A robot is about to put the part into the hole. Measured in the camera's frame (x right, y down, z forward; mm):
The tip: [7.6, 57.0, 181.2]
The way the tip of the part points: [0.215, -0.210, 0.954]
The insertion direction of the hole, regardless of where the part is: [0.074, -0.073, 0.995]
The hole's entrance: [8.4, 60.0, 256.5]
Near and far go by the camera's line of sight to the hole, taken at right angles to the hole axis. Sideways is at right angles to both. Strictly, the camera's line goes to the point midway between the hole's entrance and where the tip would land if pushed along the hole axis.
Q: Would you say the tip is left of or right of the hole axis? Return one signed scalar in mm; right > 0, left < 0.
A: 4
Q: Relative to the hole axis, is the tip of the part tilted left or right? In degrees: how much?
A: Right, 7°
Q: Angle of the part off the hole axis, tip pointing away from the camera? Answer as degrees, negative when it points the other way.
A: -9
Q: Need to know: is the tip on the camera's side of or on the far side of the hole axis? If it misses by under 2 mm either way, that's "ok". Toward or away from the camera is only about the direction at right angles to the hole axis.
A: Camera's side
